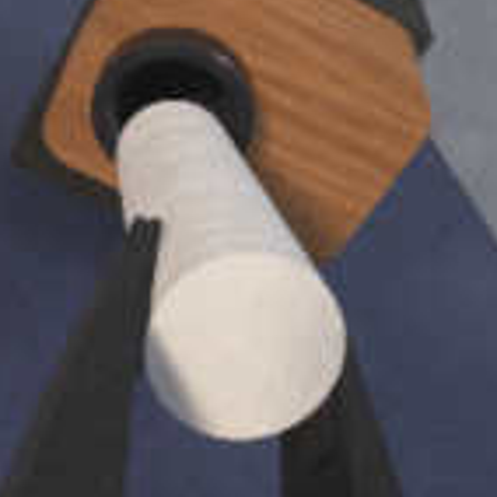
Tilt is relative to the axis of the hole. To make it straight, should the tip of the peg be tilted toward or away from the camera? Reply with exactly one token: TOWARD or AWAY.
TOWARD
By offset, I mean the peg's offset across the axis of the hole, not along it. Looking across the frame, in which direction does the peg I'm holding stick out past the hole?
To the right.
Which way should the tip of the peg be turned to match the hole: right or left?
Right
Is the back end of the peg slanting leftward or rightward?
It slants rightward.
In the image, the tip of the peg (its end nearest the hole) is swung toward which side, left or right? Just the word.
left
